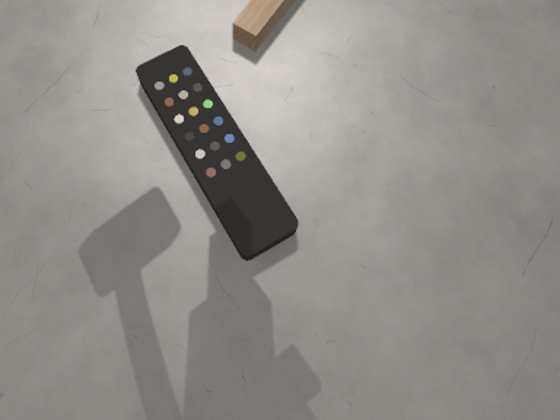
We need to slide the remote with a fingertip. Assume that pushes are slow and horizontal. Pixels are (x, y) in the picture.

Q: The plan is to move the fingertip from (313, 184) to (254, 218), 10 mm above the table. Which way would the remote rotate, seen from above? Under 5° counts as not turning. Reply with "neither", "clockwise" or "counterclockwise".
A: clockwise
